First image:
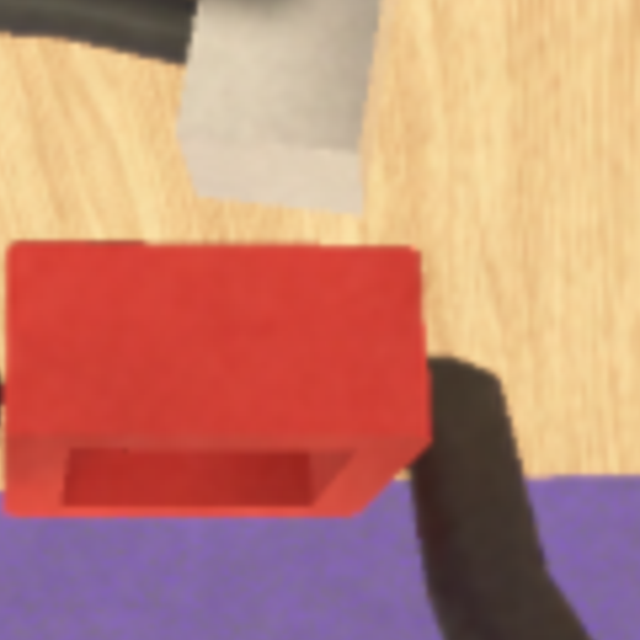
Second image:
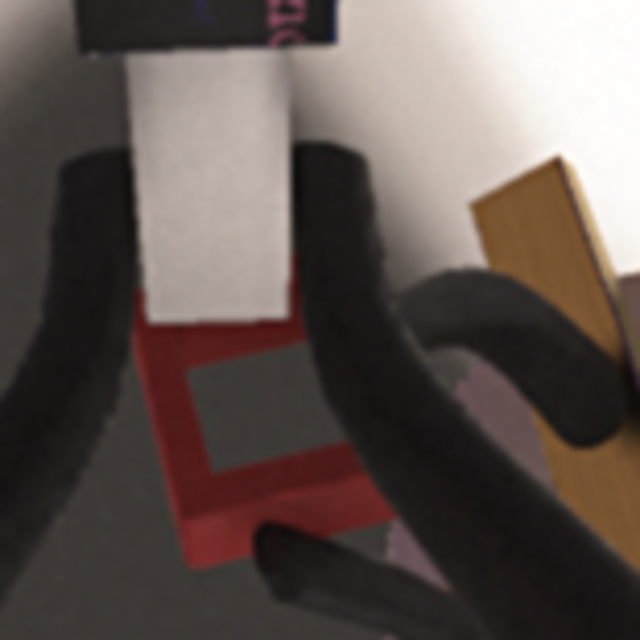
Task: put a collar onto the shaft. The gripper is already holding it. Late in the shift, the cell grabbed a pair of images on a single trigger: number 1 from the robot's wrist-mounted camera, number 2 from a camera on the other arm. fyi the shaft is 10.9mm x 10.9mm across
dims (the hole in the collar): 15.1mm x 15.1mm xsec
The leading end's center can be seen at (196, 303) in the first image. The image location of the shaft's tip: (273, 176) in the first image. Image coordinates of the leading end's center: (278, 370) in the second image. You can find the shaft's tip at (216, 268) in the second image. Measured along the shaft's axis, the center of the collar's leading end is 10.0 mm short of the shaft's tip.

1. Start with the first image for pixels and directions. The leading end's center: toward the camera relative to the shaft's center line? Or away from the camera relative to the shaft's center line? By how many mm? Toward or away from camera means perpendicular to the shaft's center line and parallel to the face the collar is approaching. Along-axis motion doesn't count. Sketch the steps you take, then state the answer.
The first image: leading end at (196, 303), shaft at (273, 176)
The second image: leading end at (278, 370), shaft at (216, 268)
Let g be the gap along the axis, d the offset away from the first image's camera, and s the offset to the right in the first image
s ≈ -3.2 mm
In the first image it looks 7.9 mm out along the axis: 0.94 g + 0.34 d + 0.01 s = 7.9
In the second image it looks 4.9 mm across the axis (right is positive): -0.99 d - 0.15 s = 4.9
Solving: g = 10.1 mm, d = -4.5 mm
=> toward, 4.5 mm
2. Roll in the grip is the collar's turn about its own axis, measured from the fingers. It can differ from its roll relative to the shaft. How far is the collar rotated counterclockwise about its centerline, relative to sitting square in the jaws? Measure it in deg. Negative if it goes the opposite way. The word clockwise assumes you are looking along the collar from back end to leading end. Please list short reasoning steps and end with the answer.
Across its leading end, its midline runs from (5, 300) to (384, 305)
Square in the fingers, that would run from (6, 306) to (387, 299)
So it's rolled about 6° clockwise
=> -6
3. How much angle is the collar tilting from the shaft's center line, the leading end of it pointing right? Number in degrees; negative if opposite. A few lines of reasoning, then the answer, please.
Leading end at (196, 303)
10 mm back along its center line: (199, 473)
If it were straight, that would be at (167, 472)
The difference has a component of 32.1 px right
At about 17.83 px/mm, that's 32.1 / 17.83 = 1.8 mm
Its back end leans asin(1.8 / 10) = 10° that way, so its leading end points left
=> -10
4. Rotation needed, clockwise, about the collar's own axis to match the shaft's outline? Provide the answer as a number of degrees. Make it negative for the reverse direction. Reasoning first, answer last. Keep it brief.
Across its leading end, its midline runs from (5, 300) to (384, 305)
Matched to the shaft, that would run from (9, 312) to (388, 293)
So it's rolled about 12° clockwise
=> -12
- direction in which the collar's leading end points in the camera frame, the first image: [-0.01, -0.96, 0.28]
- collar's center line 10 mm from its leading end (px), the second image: (277, 424)
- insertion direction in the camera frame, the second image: [-0.04, -0.75, -0.66]
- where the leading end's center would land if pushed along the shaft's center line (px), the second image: (278, 290)
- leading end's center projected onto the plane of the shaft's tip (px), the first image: (224, 141)
